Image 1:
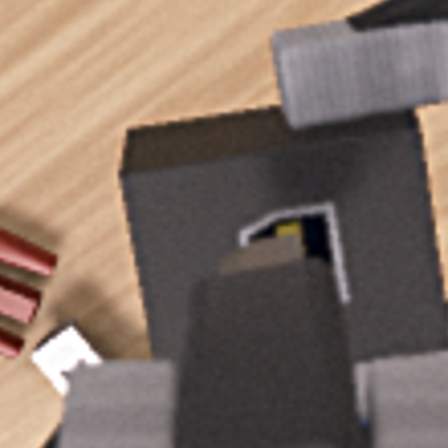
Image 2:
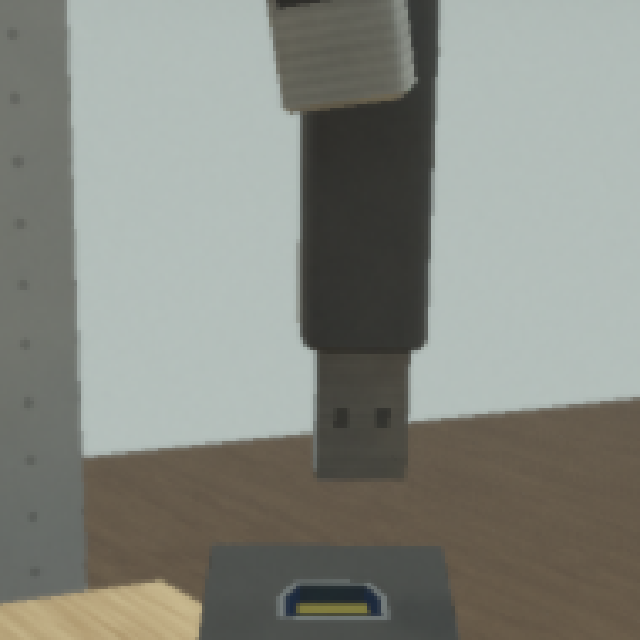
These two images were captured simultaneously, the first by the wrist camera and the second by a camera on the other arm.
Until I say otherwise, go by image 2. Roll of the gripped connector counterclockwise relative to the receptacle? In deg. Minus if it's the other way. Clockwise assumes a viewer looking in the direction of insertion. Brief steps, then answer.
Across its tip, its midline runs from (313, 468) to (402, 468)
Matched to the receptacle, that would run from (313, 467) to (403, 468)
So it's rolled about 2° counterclockwise
Answer: 2
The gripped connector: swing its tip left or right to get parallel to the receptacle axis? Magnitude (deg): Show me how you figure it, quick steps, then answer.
Tip at (358, 468)
20 mm back along its center line: (363, 243)
If it were straight, that would be at (363, 243)
The difference has a component of 0.0 px right
At about 11.75 px/mm, that's 0.0 / 11.75 = 0.0 mm
Its tail end leans asin(0.0 / 20) = 0° that way
Answer: 0°
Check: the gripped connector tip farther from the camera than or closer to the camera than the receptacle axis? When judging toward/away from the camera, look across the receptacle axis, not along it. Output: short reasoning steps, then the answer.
Image 2: tip at (358, 468), receptacle at (332, 600)
Image 1: tip at (266, 280), receptacle at (292, 259)
Let g be the gap along the axis, d the offset away from image 2's camera, and s the offset to the right in image 2
s ≈ 2.1 mm
In image 2 it looks 11.9 mm out along the axis: 0.93 g + 0.37 d = 11.9
In image 1 it looks -2.5 mm across the axis (right is positive): -1.0 d - 0.05 s = -2.5
Solving: g = 11.8 mm, d = 2.4 mm
Answer: Farther
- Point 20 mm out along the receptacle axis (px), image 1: (298, 327)
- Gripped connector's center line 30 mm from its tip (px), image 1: (272, 398)
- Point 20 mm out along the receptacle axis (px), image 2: (336, 385)
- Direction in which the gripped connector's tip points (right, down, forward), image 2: [-0.01, 0.92, 0.39]
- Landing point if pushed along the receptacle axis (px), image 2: (355, 591)
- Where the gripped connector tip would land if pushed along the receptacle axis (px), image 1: (265, 242)
